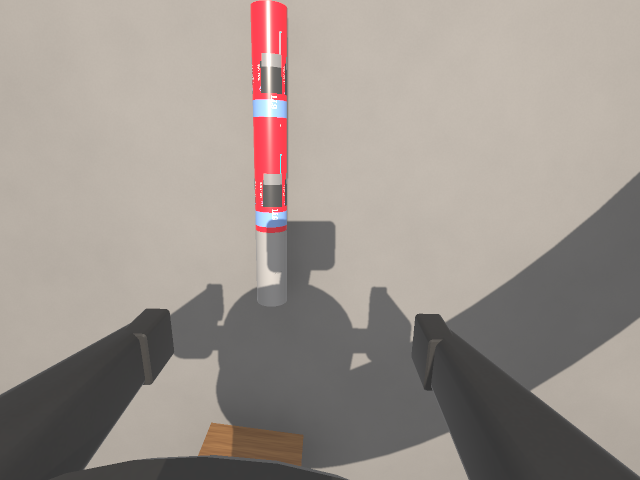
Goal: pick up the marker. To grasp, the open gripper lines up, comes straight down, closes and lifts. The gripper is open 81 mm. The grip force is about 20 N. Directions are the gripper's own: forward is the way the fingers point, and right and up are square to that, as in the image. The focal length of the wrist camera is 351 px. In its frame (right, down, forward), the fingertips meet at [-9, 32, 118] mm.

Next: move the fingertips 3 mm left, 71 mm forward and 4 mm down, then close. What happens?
It's held firmly, and lifts cleanly.

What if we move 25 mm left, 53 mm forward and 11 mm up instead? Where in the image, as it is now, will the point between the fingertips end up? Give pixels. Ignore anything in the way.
[249, 253]

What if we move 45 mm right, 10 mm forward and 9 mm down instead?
[416, 344]

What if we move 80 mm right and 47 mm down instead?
[508, 450]

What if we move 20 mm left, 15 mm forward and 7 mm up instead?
[241, 293]
